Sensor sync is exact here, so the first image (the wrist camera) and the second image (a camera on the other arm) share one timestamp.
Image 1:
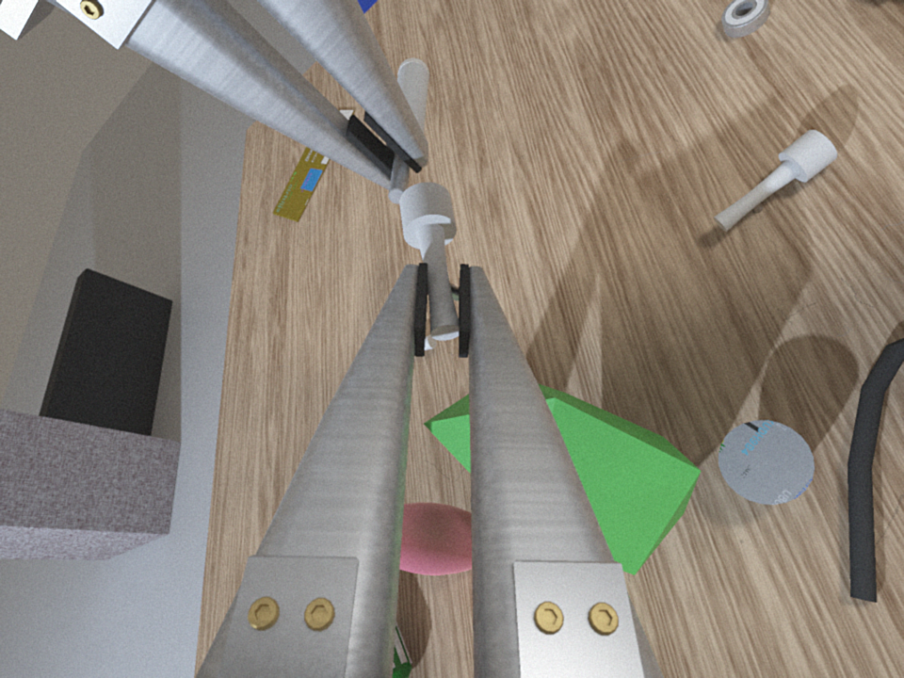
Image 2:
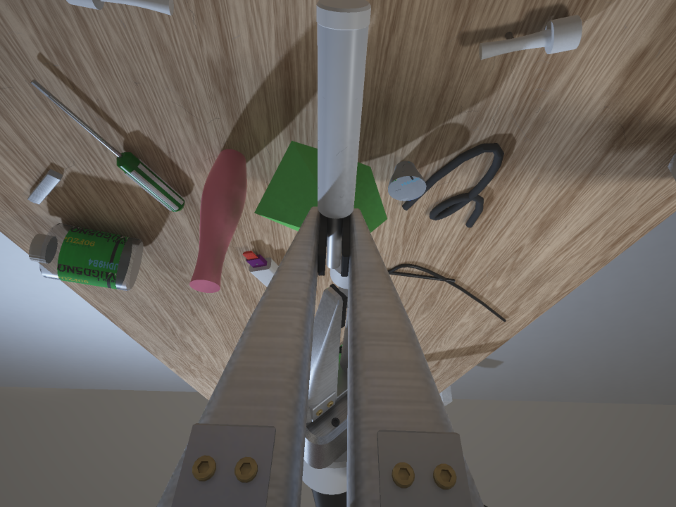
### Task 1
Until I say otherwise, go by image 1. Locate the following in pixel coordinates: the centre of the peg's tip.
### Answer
(397,196)

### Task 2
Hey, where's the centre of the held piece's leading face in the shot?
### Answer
(425,200)

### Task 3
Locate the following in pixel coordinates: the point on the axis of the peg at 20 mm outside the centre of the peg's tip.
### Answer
(391,238)

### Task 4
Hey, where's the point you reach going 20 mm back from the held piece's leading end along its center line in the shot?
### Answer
(433,254)

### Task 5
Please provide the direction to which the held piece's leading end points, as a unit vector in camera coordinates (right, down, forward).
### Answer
[-0.14, -0.87, 0.47]

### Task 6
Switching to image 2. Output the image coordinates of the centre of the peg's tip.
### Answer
(333,264)

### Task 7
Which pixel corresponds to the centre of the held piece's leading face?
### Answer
(349,259)

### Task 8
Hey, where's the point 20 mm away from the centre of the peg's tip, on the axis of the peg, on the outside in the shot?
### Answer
(332,296)

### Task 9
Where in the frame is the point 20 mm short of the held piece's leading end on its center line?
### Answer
(346,280)

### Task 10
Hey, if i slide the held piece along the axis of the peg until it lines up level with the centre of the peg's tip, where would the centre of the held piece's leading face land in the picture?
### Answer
(350,255)

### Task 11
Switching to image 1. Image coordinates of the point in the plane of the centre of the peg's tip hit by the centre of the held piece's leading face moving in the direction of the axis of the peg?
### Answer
(425,196)

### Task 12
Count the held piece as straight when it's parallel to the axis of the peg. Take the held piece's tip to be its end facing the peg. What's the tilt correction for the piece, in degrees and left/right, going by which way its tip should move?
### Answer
10° right

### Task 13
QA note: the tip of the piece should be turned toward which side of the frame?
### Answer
Right

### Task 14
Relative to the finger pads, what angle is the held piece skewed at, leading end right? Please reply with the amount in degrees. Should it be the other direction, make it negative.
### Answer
-9

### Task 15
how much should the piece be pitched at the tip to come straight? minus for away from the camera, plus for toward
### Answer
-12°

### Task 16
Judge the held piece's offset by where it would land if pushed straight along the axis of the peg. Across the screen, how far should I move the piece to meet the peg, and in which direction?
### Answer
8.2 mm to the left

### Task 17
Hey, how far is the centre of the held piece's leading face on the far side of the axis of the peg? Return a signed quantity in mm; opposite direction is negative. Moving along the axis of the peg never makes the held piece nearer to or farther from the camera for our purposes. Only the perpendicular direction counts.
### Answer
-1.4

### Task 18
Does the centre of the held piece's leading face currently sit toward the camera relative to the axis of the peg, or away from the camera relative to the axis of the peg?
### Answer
Toward

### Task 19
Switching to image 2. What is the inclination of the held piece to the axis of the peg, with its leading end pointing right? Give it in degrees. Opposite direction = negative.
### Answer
2
